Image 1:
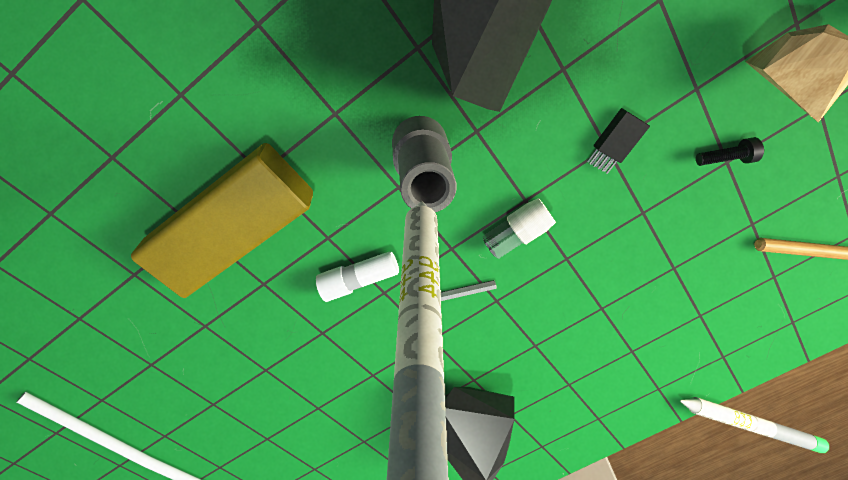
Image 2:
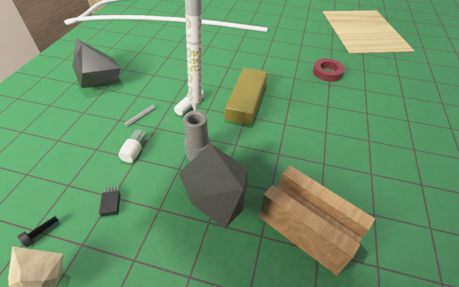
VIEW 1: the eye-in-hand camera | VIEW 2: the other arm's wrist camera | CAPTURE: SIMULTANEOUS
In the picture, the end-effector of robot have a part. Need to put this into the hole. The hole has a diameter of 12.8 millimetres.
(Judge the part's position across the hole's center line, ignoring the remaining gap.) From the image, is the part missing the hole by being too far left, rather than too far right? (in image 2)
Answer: No
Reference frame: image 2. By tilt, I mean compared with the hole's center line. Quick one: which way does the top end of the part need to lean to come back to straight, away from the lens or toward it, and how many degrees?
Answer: Toward the lens, 3°
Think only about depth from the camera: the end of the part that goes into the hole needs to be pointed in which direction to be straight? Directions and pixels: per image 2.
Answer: Away from the camera
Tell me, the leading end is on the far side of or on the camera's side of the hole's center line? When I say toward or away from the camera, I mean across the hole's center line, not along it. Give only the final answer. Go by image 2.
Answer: far side
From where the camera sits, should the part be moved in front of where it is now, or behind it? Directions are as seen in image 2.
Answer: in front
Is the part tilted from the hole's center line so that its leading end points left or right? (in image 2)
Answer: left
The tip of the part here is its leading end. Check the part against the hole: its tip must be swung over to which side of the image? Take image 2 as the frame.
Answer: Right
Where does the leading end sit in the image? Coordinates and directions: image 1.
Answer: (421, 202)
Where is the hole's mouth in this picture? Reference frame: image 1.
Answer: (428, 189)
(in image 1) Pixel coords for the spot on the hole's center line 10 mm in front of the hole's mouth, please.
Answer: (431, 201)
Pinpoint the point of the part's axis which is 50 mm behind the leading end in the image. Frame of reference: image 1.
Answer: (420, 288)
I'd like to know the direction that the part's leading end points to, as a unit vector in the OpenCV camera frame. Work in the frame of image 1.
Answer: [0.00, -0.53, 0.85]
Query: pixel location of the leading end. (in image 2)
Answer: (195, 111)
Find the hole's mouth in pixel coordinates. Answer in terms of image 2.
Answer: (195, 118)
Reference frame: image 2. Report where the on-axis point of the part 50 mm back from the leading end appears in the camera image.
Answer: (194, 58)
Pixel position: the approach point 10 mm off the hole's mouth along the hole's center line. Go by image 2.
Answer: (194, 109)
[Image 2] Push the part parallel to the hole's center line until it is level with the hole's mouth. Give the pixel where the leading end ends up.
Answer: (195, 114)
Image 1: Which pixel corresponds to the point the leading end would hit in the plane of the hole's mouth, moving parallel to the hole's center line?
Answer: (420, 197)
